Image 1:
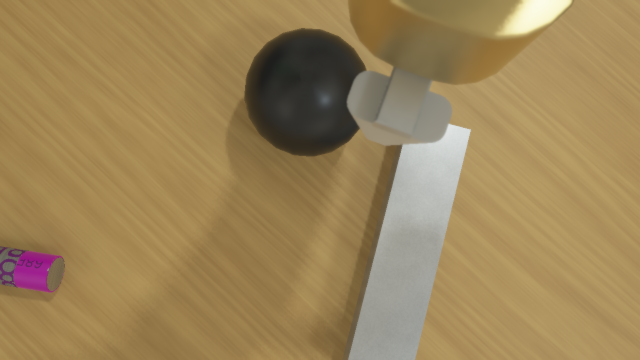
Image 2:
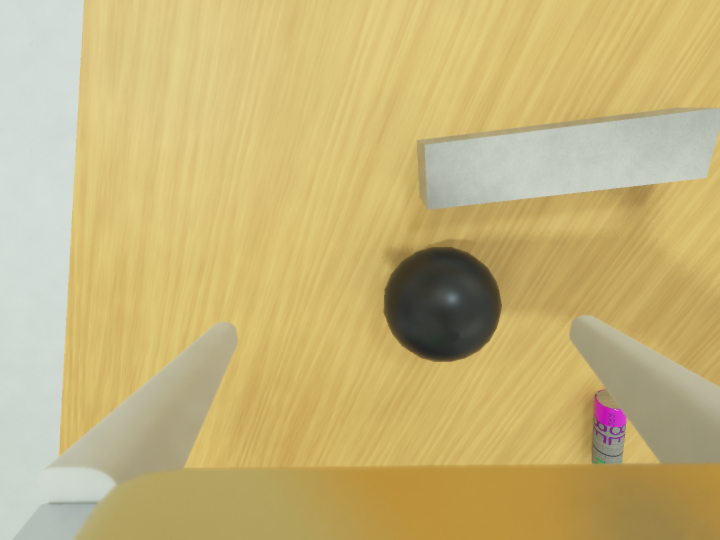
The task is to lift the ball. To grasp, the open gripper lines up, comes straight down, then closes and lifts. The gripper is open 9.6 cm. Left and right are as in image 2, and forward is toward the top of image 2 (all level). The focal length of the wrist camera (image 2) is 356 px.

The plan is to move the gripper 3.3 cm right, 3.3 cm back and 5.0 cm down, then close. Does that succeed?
No

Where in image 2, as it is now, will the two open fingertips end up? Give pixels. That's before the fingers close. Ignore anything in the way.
(354, 331) and (567, 328)

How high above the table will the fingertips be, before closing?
5.6 cm
